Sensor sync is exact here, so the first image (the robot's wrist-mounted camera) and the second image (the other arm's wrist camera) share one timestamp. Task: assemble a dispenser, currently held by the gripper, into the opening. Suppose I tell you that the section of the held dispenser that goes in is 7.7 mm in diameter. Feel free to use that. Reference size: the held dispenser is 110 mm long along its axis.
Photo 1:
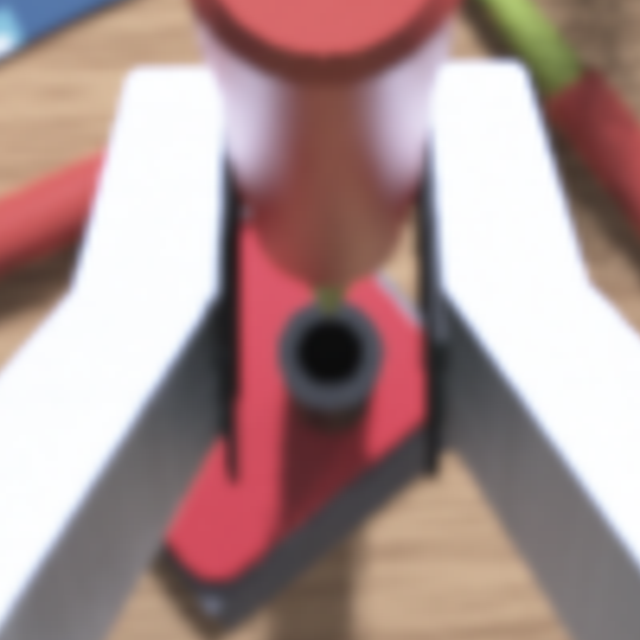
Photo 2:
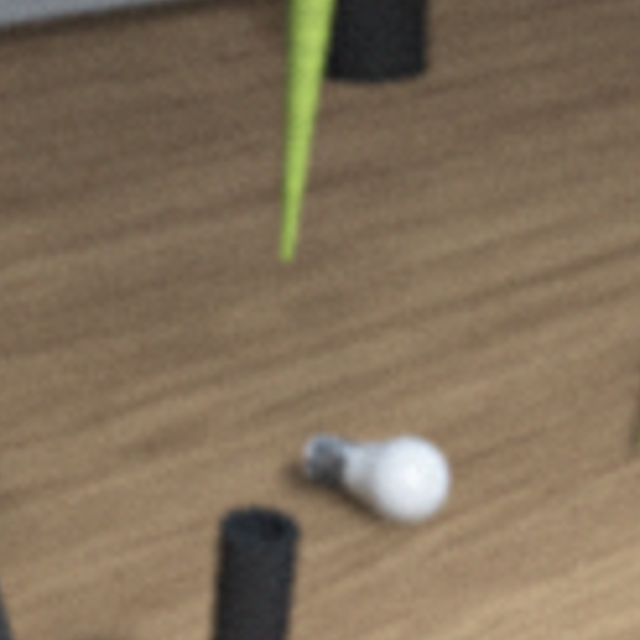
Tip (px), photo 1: (330,306)
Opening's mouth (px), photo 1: (330,352)
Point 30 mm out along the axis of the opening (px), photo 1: (330,322)
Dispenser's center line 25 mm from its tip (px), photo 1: (329,269)
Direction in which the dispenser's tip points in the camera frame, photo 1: [0.00, 0.19, 0.98]
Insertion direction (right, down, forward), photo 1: [0.00, 0.20, 0.98]
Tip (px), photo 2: (285,257)
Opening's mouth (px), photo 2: (260,527)
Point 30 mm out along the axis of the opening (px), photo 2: (276,350)
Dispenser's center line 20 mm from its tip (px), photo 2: (298,116)
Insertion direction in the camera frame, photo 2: [-0.14, 0.82, 0.55]
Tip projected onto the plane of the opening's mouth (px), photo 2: (259,526)
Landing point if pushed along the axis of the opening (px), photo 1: (330,353)
